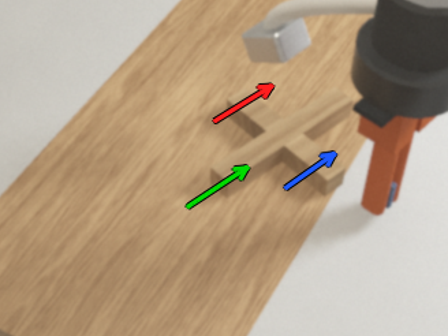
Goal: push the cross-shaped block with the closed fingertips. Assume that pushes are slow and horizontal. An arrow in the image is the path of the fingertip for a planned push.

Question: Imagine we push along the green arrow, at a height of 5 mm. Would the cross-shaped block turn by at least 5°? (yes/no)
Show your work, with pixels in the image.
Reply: The push goes from (188, 206) to (246, 167).
In the image, it goes mostly right.
The center of mass is at (283, 140).
The push's line passes through the center of mass.
Pushing right, through the center of mass, slides it with almost no turn.
Answer: no
